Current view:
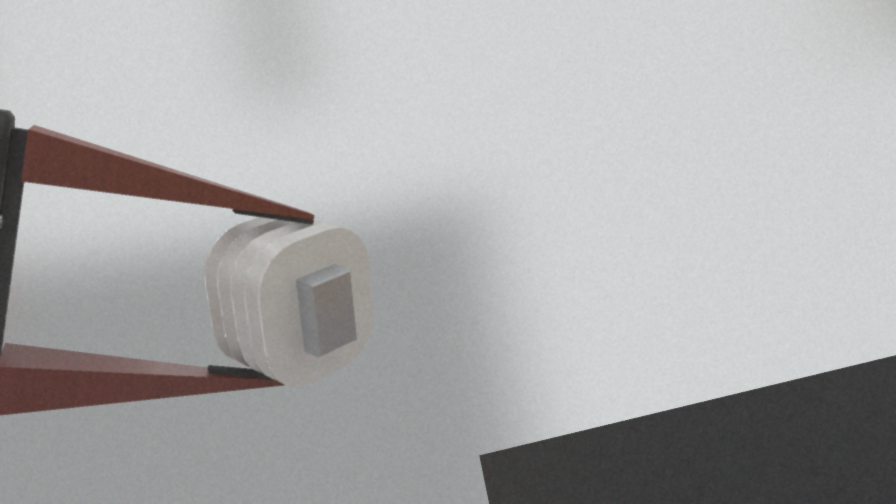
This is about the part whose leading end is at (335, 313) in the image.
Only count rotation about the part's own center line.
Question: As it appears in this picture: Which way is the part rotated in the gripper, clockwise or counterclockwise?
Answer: Counterclockwise
